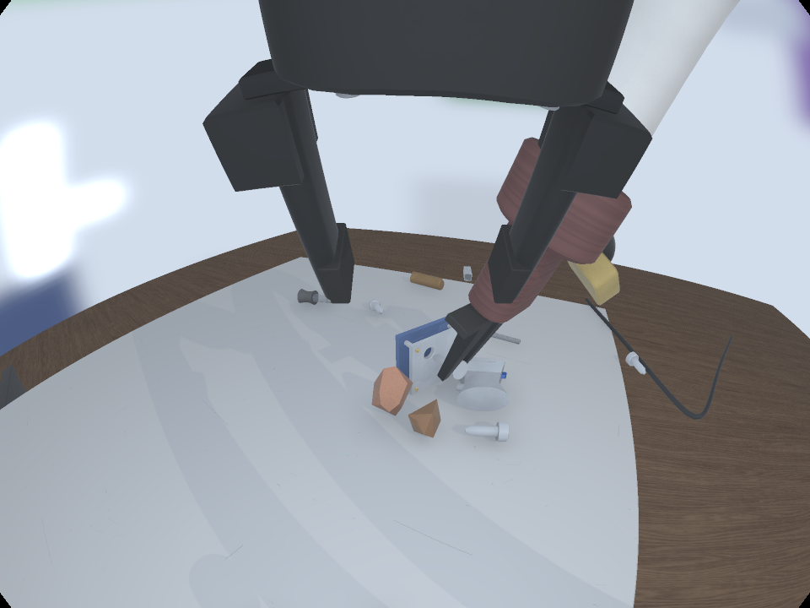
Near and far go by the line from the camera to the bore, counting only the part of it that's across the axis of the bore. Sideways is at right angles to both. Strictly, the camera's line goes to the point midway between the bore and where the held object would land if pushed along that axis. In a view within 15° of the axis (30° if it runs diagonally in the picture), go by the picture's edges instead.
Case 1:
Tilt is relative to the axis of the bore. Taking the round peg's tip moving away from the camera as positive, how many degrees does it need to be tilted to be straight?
-8°

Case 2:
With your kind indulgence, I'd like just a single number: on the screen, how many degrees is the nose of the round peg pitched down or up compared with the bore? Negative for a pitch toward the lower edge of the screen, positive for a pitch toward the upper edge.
-4°

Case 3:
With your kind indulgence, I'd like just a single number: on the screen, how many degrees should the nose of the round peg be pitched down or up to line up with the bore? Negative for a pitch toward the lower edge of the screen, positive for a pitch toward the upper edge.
+4°
